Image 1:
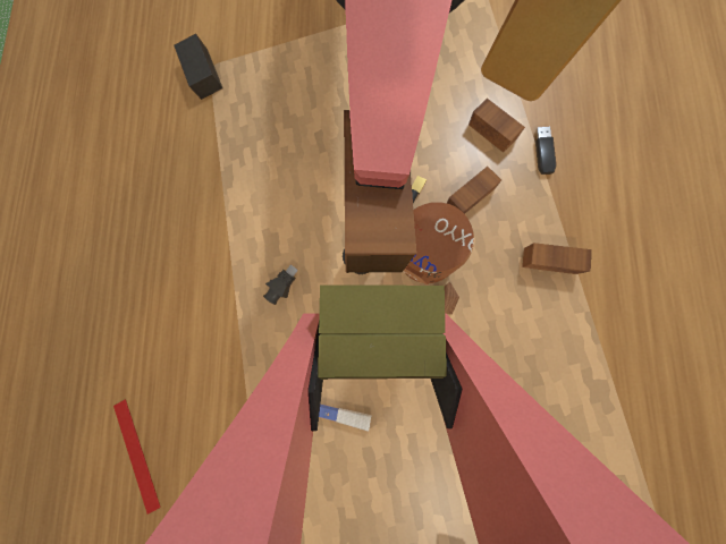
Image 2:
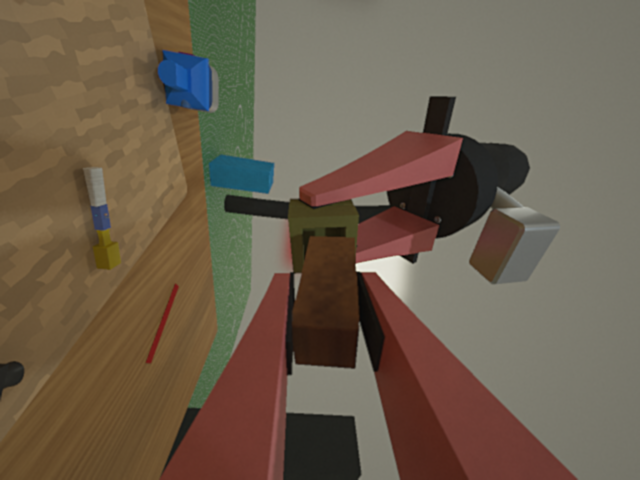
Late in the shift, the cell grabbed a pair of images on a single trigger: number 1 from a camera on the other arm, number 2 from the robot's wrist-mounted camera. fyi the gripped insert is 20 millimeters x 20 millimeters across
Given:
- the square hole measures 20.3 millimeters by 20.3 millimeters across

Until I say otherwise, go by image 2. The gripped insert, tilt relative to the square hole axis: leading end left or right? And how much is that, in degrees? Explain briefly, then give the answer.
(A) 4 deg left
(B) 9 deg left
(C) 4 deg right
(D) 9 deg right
Leading end at (332, 254)
30 mm back along its center line: (328, 302)
If it were straight, that would be at (341, 301)
The difference has a component of 13.0 px left
At about 2.71 px/mm, that's 13.0 / 2.71 = 4.8 mm
Its rear end leans asin(4.8 / 30) = 9° that way, so its leading end points right
Answer: D
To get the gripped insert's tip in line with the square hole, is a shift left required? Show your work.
Leading end at (332, 254), square hole at (323, 246)
Gap along the axis ≈ 7.0 mm
Pushed straight in, it lands at (330, 246)
Its miss has a component of 6.8 px right
Scale that way ≈ 2.02 px/mm
Offset = 6.8 / 2.02 = 3.4 mm
Answer: yes
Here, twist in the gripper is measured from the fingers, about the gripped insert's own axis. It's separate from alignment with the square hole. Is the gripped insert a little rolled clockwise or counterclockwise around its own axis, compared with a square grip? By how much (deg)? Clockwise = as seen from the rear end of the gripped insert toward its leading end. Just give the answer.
3 deg counterclockwise
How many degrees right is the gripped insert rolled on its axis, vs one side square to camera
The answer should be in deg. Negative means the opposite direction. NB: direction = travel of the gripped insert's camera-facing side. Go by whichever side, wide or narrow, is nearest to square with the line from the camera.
-4
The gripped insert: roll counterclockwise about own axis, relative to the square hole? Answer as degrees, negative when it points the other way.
1
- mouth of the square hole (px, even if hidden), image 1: (376, 287)
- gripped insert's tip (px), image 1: (377, 264)
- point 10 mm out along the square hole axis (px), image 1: (376, 256)
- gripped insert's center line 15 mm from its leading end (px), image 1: (375, 220)
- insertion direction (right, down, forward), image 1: [0.00, 1.00, -0.10]
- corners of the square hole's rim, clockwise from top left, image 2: (302, 229), (345, 227), (343, 261), (304, 263)
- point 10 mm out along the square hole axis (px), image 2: (325, 258)
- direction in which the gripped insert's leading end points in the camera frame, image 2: [0.09, -0.54, 0.83]
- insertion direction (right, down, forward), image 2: [-0.07, -0.52, 0.85]
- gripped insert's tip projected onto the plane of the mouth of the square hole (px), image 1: (377, 287)
